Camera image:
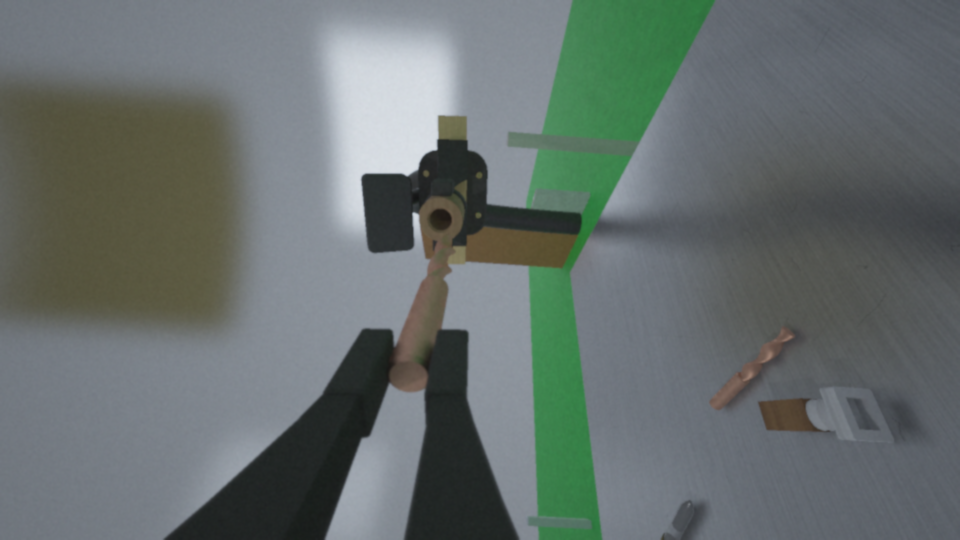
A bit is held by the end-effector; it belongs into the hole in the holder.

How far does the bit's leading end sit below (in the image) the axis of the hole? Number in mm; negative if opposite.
+10
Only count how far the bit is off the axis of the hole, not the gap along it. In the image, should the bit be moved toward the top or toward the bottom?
Top
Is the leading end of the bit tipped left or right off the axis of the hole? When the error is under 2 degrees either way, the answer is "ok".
ok
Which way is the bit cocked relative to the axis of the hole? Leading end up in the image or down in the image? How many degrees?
0 degrees
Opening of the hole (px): x=440, y=220
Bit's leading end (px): x=447, y=243
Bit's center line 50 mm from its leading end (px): x=436, y=279
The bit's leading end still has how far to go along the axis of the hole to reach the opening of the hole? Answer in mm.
Can't tell exactly when looking along the axis: probably 2 to 22 mm. A look from the side would settle it.
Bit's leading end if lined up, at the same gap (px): x=438, y=224
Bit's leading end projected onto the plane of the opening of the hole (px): x=449, y=237
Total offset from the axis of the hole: 11 mm
